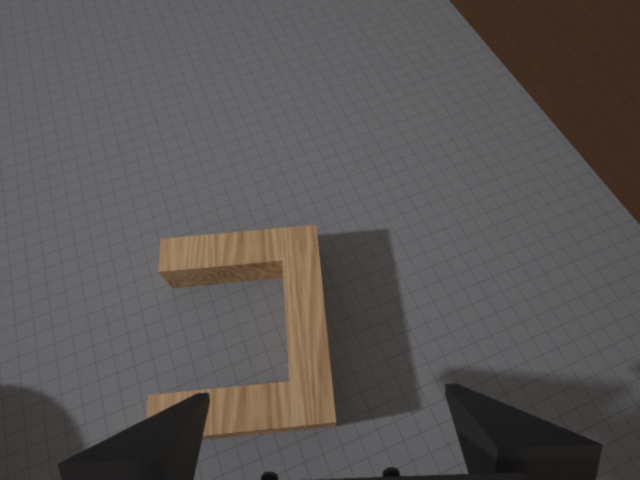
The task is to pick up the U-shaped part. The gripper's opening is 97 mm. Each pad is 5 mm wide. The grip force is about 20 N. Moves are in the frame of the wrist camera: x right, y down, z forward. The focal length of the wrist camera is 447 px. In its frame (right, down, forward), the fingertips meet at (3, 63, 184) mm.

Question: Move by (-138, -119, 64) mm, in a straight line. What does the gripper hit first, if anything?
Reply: Nothing

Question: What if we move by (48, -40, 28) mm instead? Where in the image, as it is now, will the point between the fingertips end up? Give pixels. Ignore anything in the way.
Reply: (426, 288)

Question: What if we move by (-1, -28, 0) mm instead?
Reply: (325, 323)

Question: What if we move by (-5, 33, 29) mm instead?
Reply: (316, 441)

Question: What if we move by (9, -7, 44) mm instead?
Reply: (343, 349)

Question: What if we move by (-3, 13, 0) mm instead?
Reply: (319, 423)

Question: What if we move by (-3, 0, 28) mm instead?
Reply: (319, 372)

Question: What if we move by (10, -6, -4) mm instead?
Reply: (352, 380)

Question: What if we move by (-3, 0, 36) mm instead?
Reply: (320, 367)
